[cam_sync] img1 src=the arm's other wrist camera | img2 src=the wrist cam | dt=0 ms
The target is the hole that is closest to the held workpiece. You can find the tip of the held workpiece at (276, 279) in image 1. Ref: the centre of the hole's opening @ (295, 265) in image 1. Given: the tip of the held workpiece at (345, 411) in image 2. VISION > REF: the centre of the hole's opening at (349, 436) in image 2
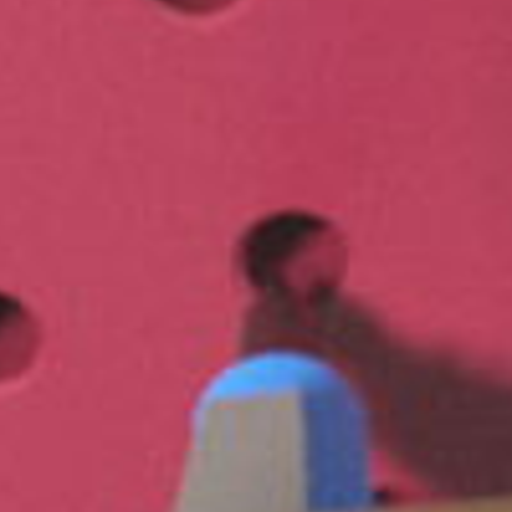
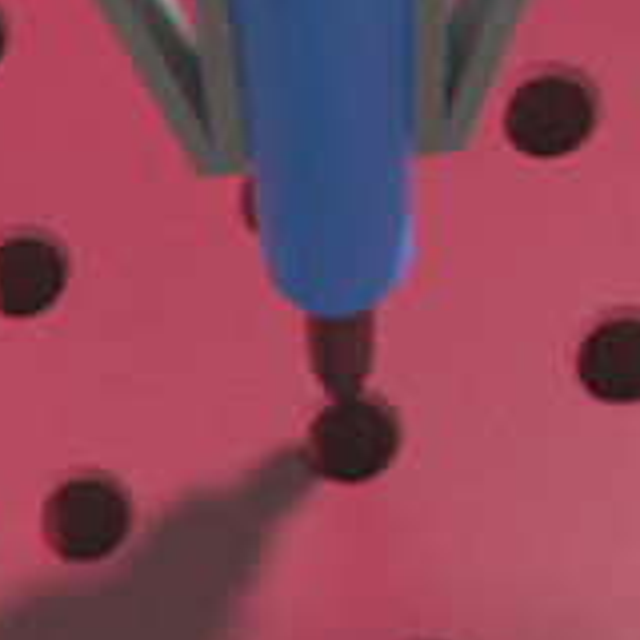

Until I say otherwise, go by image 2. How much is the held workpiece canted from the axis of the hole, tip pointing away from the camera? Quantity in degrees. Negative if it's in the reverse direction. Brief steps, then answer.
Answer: If it were straight, the held workpiece would be seen about 33° from end-on
It's seen about 29° from end-on
Its tail end leans 33 - 29 = 4° toward the camera, so its tip points away from the camera
Answer: 4
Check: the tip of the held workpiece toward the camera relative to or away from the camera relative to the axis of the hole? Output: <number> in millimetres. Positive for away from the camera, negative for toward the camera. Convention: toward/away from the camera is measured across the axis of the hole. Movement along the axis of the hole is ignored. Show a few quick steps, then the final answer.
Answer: Image 2: tip at (345, 411), hole at (349, 436)
Image 1: tip at (276, 279), hole at (295, 265)
Let g be the gap along the axis, d the offset away from image 2's camera, and s the offset to the right in image 2
s ≈ -0.1 mm
In image 2 it looks 1.5 mm out along the axis: 0.54 g + 0.84 d = 1.5
In image 1 it looks -0.9 mm across the axis (right is positive): -0.97 d - 0.23 s = -0.9
Solving: g = 1.3 mm, d = 1.0 mm
Answer: 1.0
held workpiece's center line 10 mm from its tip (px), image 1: (278, 364)
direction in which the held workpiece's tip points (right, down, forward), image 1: [-0.02, -0.31, 0.95]
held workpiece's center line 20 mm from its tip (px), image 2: (332, 207)
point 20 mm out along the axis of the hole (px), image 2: (325, 218)
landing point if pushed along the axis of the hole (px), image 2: (346, 422)
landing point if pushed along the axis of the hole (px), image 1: (277, 269)
